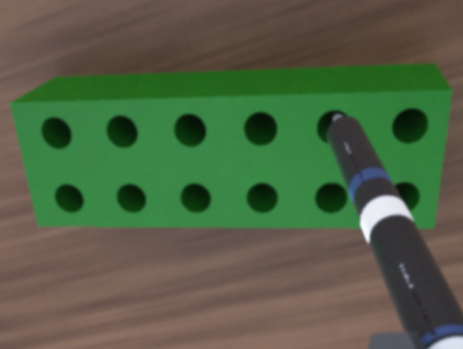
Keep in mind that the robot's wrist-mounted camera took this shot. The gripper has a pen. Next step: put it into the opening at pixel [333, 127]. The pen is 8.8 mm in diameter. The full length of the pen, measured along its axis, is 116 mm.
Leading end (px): (336,115)
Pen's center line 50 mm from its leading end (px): (372,192)
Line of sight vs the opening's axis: 15 deg
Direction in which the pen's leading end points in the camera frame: [0.00, -0.60, 0.80]
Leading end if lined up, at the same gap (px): (333,161)
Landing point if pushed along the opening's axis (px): (336,86)
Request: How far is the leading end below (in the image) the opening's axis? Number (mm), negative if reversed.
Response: -13
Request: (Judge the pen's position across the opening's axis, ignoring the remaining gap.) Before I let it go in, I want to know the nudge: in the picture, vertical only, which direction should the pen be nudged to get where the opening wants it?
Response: Down
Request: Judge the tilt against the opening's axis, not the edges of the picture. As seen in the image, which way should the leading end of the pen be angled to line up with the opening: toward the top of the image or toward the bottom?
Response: bottom
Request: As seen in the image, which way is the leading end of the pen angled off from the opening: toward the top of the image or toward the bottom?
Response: top
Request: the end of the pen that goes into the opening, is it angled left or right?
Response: left
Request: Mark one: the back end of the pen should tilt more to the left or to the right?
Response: left
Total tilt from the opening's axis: 10 deg
